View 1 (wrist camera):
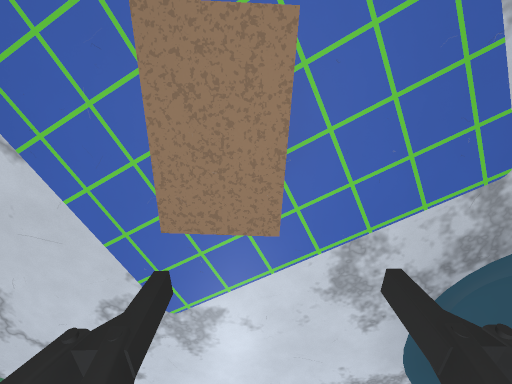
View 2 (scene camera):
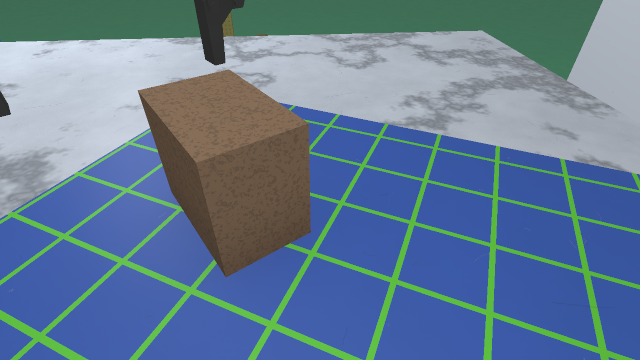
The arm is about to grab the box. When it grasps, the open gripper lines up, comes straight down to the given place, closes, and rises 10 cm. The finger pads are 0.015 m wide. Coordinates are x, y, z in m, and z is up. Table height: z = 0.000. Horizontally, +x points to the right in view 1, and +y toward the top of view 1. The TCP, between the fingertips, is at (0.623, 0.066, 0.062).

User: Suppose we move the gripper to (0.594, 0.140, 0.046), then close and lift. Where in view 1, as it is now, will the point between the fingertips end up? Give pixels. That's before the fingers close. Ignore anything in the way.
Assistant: (213, 121)

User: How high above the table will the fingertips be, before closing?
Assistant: 0.046 m

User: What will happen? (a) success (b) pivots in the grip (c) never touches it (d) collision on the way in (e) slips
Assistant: a
